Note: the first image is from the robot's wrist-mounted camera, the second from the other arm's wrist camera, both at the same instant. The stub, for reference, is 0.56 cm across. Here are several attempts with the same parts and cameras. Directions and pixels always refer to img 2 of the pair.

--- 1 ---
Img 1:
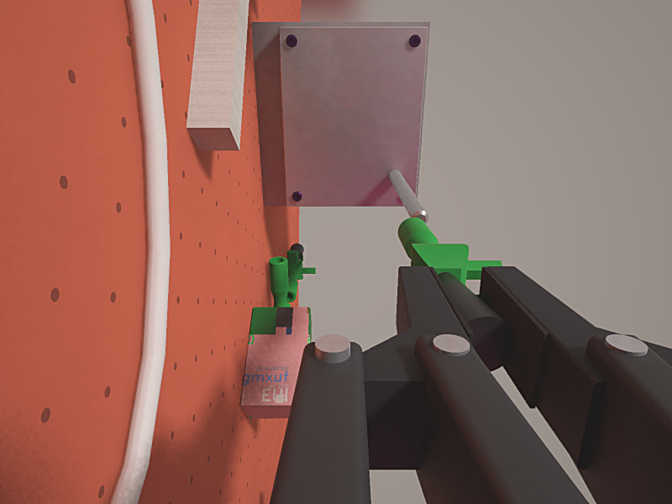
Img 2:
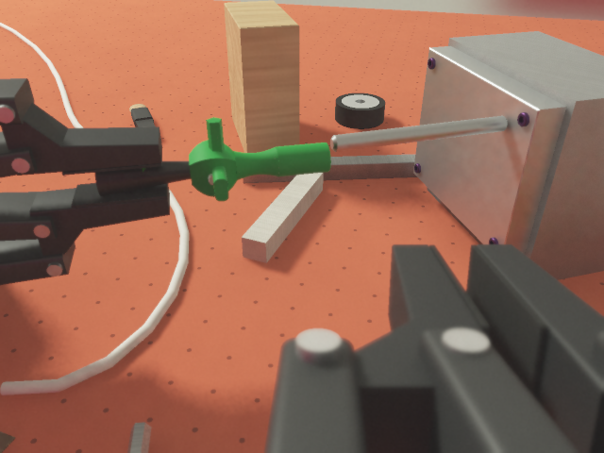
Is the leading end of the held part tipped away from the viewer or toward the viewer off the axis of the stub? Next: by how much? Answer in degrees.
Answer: Toward, 4 deg

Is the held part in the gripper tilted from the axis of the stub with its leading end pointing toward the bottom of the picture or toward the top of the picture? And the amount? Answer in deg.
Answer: Down, 2 deg
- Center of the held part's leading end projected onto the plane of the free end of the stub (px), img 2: [334, 156]

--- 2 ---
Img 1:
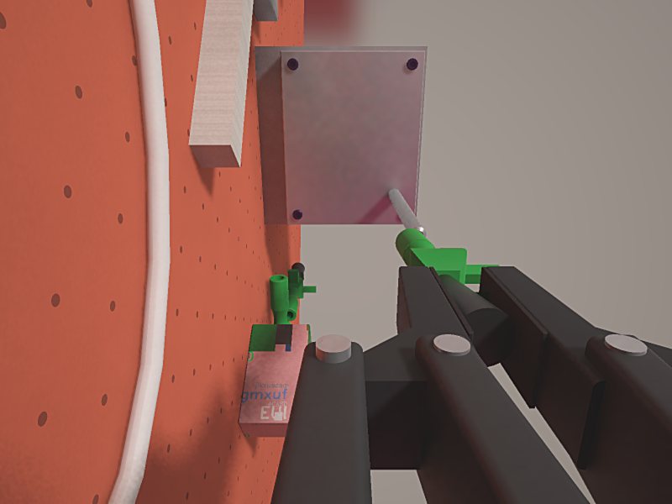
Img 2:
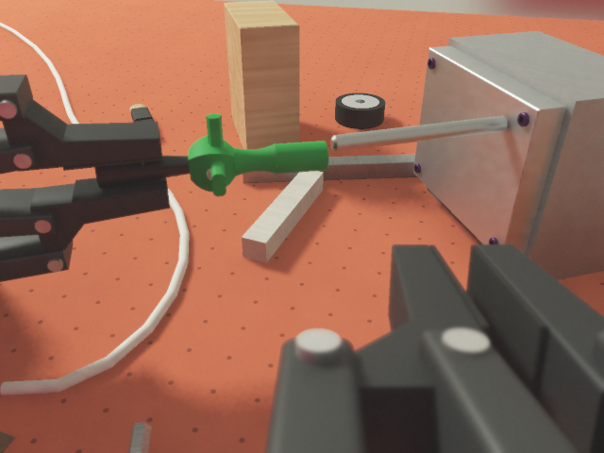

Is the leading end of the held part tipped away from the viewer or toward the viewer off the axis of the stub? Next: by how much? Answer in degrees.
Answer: Toward, 5 deg

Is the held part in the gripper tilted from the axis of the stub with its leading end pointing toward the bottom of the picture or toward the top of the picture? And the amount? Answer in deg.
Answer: Down, 3 deg
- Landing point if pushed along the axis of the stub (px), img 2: [332, 154]

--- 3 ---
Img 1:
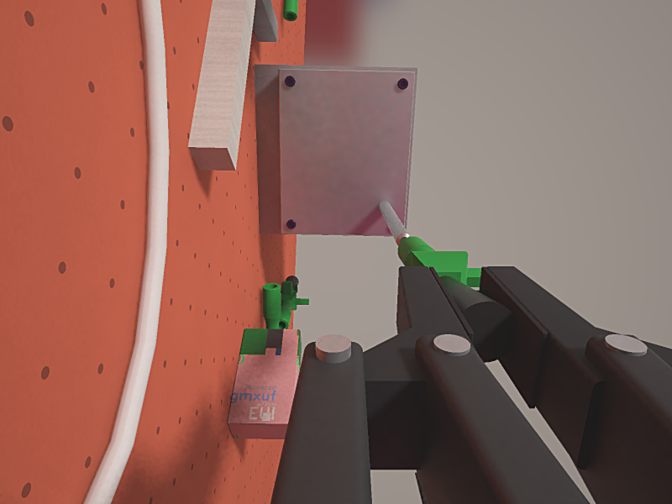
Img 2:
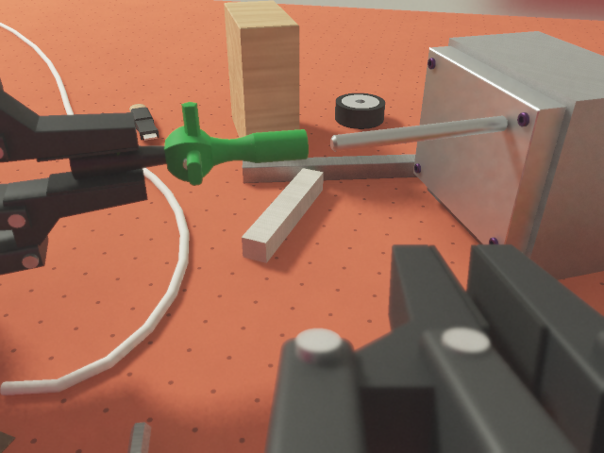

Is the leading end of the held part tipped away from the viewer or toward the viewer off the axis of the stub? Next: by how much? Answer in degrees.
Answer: Toward, 5 deg

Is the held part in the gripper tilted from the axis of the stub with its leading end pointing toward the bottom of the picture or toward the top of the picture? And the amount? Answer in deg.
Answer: Down, 2 deg
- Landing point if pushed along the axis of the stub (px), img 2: [332, 141]

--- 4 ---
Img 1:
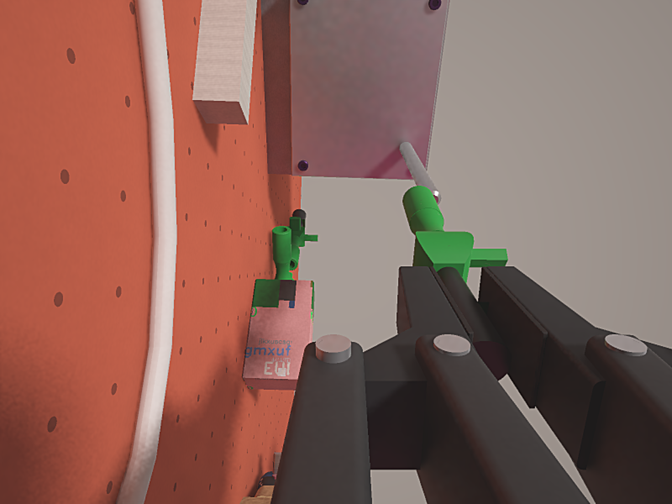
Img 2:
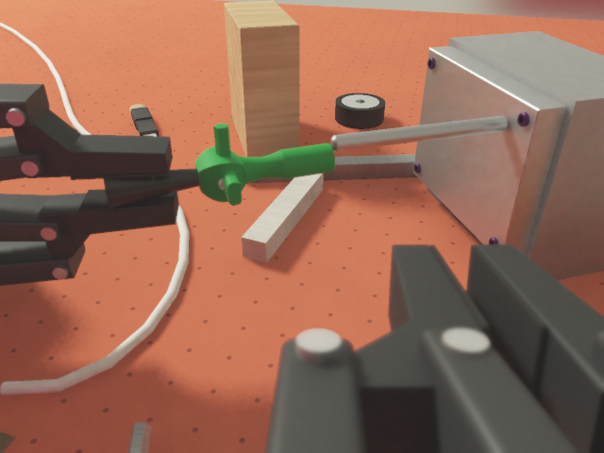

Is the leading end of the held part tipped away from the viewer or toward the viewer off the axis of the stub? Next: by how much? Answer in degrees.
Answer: Away, 2 deg

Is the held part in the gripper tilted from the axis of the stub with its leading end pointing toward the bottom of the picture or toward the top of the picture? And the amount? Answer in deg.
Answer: Up, 1 deg
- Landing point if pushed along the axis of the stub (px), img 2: [331, 157]

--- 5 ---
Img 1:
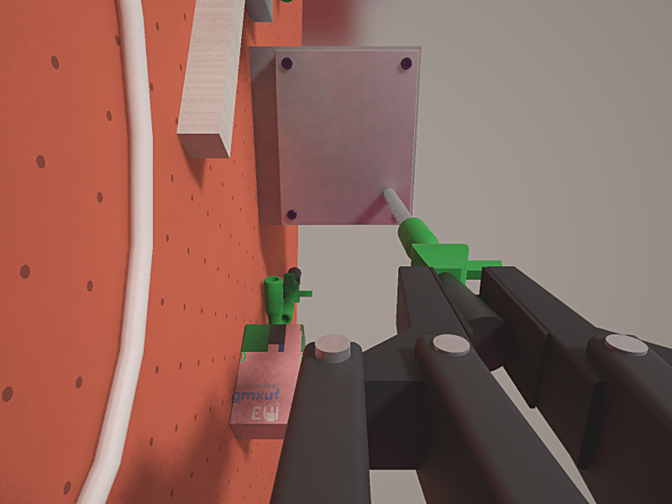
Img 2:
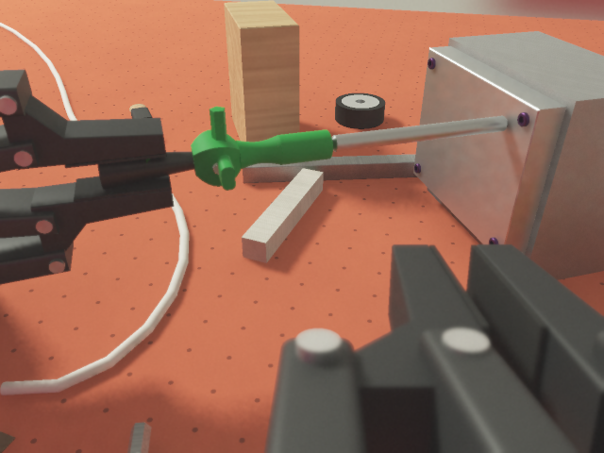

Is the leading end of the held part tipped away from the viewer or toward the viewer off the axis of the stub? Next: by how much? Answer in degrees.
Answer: 0 deg

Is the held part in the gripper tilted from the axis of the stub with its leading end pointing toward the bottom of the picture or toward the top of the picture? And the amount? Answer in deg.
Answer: 0 deg
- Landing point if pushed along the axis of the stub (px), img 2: [331, 143]
